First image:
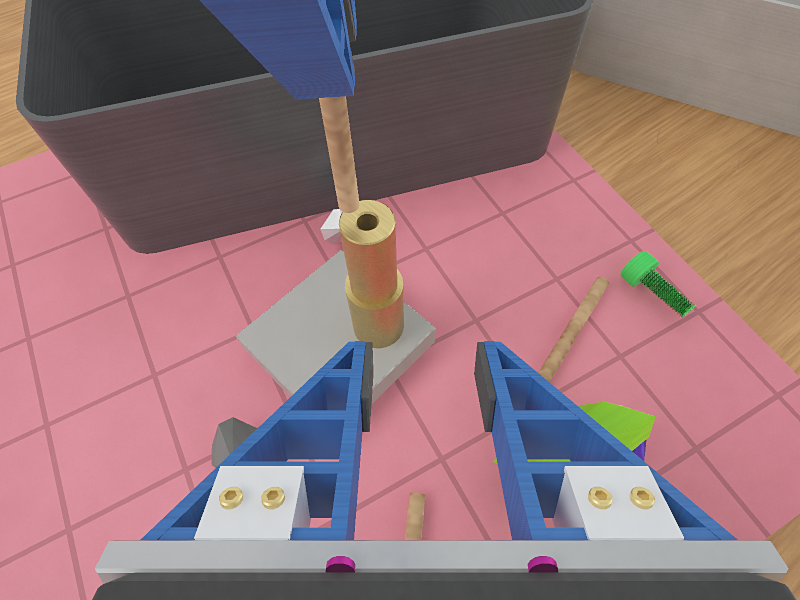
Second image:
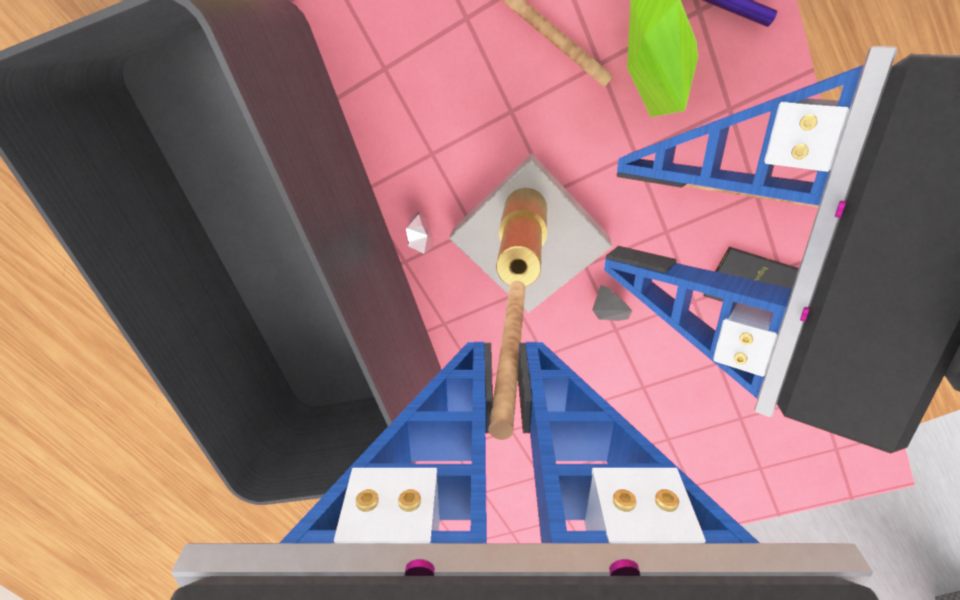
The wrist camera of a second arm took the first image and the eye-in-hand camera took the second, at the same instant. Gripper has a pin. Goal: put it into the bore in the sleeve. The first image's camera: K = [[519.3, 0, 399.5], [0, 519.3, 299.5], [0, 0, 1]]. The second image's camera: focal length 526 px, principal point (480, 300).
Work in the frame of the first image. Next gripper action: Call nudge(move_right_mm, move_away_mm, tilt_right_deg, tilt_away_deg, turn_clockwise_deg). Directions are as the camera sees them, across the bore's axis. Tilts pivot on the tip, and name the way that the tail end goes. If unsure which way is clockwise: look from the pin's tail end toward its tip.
nudge(4.4, -0.4, 0, 0, 0)

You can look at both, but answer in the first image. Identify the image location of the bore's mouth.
(366, 221)

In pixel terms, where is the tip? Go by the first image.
(349, 204)

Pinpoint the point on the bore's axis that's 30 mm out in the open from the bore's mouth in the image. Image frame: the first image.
(358, 143)

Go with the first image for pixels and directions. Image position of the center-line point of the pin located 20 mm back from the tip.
(340, 151)

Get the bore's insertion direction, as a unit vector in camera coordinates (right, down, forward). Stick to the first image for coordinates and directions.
[0.01, 0.49, 0.87]

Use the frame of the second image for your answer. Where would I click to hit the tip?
(517, 287)

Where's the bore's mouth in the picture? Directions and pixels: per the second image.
(518, 267)

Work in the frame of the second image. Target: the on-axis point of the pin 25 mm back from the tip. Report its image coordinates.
(513, 323)

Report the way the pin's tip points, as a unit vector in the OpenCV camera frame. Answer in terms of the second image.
[0.12, -0.47, 0.87]

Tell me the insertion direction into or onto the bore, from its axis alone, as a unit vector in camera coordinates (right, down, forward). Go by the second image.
[0.12, -0.47, 0.87]

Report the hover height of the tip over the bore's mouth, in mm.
7.6

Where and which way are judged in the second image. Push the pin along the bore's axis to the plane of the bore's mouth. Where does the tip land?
(518, 278)

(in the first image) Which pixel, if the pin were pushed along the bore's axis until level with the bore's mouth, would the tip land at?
(351, 221)

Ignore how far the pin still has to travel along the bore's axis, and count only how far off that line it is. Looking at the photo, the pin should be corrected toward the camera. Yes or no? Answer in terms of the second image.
Yes
